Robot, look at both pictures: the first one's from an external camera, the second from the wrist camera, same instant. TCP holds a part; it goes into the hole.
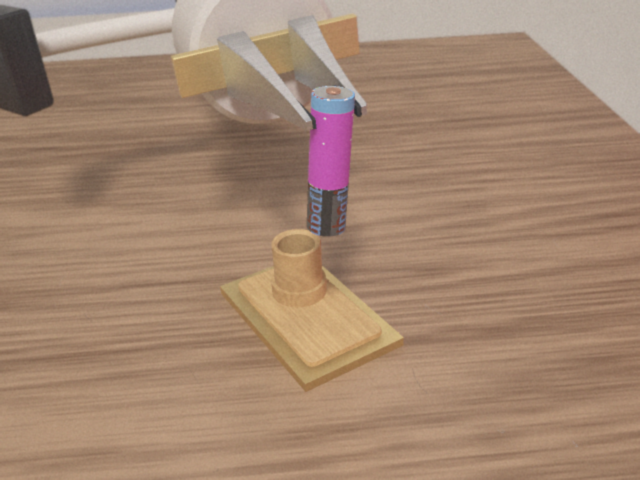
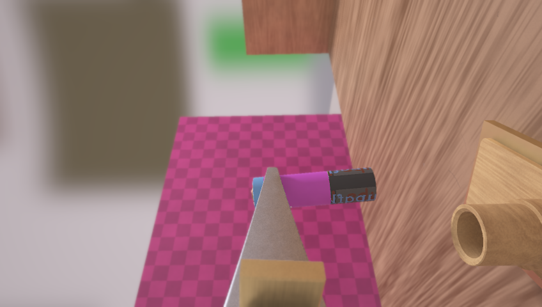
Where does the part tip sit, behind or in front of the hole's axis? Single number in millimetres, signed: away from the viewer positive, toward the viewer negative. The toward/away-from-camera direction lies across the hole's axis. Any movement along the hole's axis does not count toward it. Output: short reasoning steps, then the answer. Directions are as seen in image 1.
Image 1: tip at [325, 227], hole at [296, 242]
Image 2: tip at [372, 183], hole at [466, 234]
Let g be the gap along the axis, d the offset away from image 1's camera, and s the offset to the right in image 1
s ≈ 15.2 mm
In image 1 it looks 5.9 mm out along the axis: 0.84 g + 0.54 d - 0.01 s = 5.9
In image 2 it looks -27.6 mm across the axis (down is positive): 0.92 d + 0.39 s = -27.6
Solving: g = 30.6 mm, d = -36.4 mm
Final answer: -36.4
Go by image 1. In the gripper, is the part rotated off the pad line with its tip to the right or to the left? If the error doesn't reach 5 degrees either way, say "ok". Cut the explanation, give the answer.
left
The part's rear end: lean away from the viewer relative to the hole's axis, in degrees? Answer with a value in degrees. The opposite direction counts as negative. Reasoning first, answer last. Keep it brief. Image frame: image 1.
If it were straight, the part would be seen about 58° from end-on
It's seen about 60° from end-on
Its rear end leans 60 - 58 = 2° away from the viewer, so its tip points toward the viewer
Final answer: +2
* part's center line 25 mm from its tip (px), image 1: [328, 178]
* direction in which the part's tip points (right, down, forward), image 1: [-0.04, 0.86, 0.51]
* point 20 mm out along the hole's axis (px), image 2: [421, 235]
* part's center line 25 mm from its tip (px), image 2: [326, 187]
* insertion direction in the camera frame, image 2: [1.00, -0.02, -0.01]
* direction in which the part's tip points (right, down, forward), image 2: [0.99, -0.09, -0.06]
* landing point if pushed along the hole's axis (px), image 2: [428, 183]
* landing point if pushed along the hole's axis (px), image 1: [328, 280]
